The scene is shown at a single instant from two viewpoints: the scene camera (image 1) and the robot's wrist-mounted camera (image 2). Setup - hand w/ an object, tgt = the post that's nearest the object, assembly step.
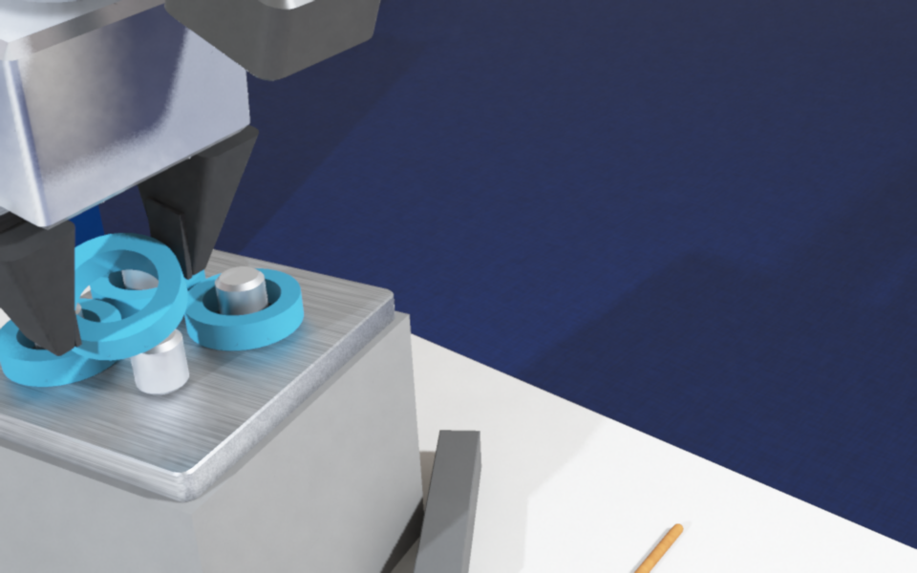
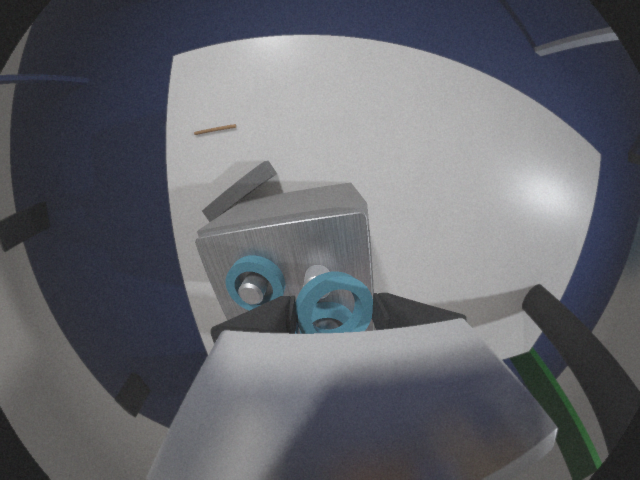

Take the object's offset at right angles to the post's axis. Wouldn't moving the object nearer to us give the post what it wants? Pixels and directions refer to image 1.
No

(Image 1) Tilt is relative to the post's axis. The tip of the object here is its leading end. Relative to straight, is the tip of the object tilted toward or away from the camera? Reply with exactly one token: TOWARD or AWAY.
AWAY

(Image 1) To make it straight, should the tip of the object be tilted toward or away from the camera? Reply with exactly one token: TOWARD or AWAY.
TOWARD

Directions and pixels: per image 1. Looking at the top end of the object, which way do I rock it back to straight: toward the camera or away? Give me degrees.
Away from the camera, 23°

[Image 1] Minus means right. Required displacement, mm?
-9.0 mm

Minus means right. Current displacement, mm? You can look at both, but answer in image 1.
9.0 mm

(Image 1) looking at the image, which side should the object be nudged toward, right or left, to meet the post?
right

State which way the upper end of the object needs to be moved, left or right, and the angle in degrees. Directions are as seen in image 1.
Right, 6 degrees

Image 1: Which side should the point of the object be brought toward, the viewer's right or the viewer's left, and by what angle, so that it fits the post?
The viewer's left, 6°

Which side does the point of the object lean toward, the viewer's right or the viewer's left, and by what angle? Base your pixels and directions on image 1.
The viewer's right, 6°
